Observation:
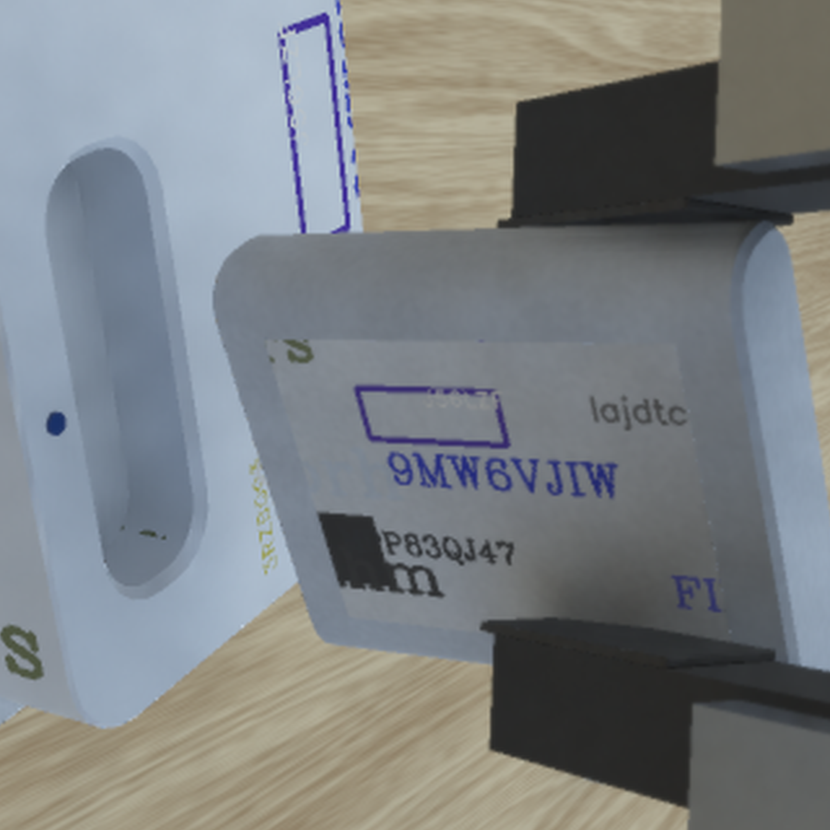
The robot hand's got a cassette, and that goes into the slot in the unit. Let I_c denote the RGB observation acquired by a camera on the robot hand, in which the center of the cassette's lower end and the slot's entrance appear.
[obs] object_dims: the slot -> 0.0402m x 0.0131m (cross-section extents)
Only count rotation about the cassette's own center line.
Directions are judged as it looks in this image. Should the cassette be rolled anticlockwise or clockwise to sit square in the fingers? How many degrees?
clockwise, 30.3 deg
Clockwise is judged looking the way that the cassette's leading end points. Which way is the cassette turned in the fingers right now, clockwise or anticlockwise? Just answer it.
anticlockwise
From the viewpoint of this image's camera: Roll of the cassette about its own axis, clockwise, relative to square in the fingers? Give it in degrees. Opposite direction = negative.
-30.3
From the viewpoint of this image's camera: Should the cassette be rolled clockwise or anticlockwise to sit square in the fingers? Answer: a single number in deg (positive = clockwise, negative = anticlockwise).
30.3
